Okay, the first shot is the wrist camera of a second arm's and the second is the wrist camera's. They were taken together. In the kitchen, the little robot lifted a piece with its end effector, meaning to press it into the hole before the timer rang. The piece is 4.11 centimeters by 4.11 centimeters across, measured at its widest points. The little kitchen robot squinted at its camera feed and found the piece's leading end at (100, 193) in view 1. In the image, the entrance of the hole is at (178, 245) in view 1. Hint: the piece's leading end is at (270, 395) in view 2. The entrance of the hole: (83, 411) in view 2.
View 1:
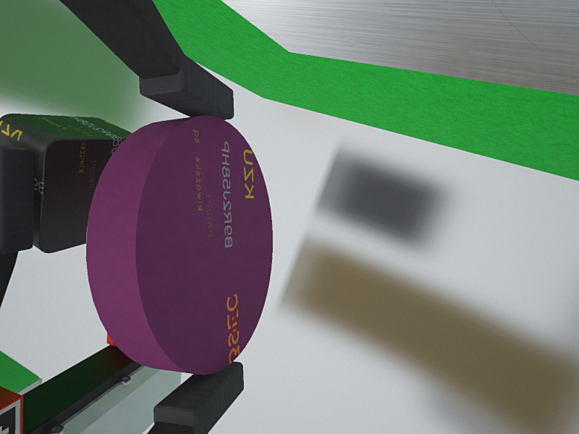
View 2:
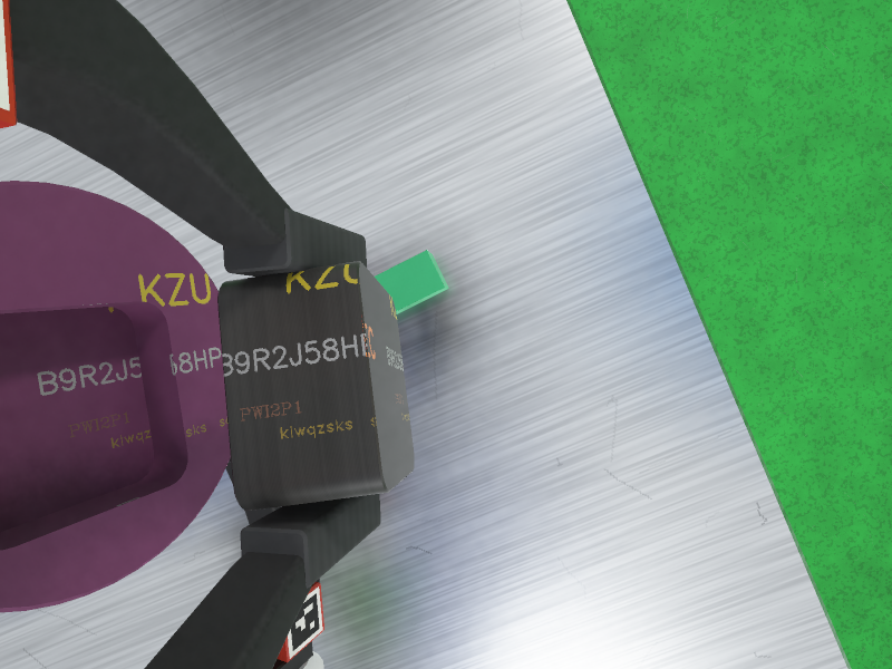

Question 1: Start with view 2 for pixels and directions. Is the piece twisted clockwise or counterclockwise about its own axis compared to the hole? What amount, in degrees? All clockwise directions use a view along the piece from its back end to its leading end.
clockwise, 11°
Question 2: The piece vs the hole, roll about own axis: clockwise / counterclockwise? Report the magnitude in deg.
clockwise, 11°
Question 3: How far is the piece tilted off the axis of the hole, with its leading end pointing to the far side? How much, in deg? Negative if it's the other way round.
-25
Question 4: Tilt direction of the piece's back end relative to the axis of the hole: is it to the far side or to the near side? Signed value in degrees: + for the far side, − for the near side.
25
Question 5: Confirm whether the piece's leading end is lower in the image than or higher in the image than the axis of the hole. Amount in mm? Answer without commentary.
higher, 3 mm
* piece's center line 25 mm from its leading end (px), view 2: (390, 378)
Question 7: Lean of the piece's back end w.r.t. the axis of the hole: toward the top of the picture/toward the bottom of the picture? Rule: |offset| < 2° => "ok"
up
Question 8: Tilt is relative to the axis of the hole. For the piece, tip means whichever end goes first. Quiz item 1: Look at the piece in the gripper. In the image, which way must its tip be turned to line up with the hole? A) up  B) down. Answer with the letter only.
A
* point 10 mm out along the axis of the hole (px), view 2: (113, 411)
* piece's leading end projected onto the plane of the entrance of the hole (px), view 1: (173, 188)
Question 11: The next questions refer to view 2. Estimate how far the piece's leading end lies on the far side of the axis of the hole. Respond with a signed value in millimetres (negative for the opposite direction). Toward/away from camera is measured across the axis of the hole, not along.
19
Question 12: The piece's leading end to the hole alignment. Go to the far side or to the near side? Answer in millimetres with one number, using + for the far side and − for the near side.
-19
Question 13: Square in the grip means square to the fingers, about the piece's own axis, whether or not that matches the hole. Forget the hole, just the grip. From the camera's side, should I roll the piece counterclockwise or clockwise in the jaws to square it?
counterclockwise
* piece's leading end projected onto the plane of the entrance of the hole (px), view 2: (170, 397)
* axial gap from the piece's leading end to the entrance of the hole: 32 mm
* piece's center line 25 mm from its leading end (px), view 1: (55, 168)
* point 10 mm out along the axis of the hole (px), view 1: (154, 245)
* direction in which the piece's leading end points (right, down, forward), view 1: [0.85, 0.41, -0.32]
